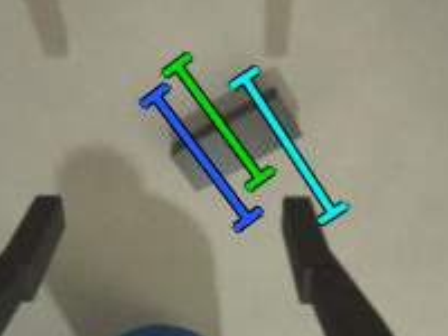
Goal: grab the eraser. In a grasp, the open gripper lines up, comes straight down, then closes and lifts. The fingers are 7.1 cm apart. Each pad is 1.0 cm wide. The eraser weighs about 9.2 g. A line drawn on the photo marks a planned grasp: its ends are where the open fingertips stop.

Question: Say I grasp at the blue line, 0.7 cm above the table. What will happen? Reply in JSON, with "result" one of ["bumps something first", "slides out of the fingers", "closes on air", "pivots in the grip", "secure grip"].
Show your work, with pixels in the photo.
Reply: Open fingertips: (154, 95) and (247, 219)
Way in: clear.
The fingers overlap it by 0.4 cm from their tips.
Width at the pads: 1.9 cm
Once gripped, the pads press on it head-on.
Weight: about 9.2 g
Center of mass: (234, 140), 1.6 cm horizontally from the middle of where it's gripped
The pads can hold that.
Answer: {"result": "secure grip"}
